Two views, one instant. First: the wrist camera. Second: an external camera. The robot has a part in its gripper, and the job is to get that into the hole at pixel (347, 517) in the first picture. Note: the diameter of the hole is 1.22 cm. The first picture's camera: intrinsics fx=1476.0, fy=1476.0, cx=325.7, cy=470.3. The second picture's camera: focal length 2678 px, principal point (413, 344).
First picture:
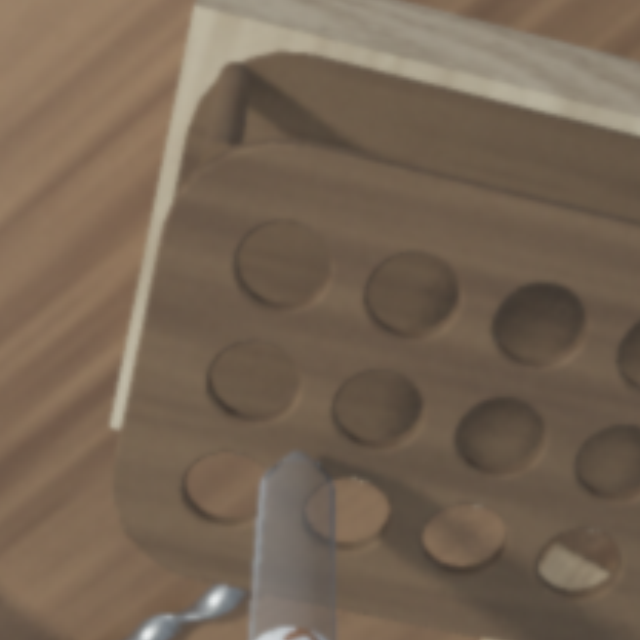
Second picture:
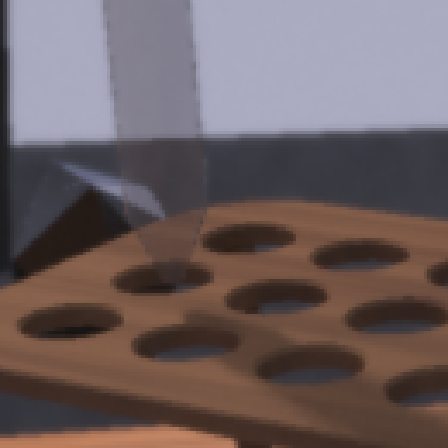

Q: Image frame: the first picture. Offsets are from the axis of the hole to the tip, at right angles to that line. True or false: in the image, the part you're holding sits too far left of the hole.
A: True
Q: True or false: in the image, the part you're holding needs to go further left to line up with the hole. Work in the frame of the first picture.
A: False
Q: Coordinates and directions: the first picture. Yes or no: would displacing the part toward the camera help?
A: No
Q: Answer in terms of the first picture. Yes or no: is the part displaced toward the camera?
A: Yes
